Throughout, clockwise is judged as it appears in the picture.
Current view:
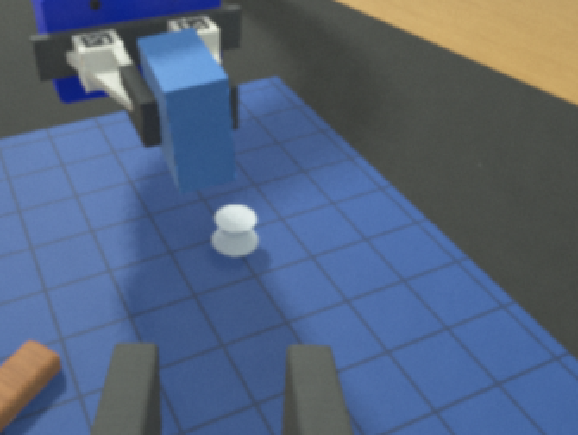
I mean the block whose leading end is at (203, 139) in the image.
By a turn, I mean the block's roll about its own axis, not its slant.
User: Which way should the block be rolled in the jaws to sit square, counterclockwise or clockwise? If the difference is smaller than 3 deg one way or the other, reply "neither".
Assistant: Clockwise
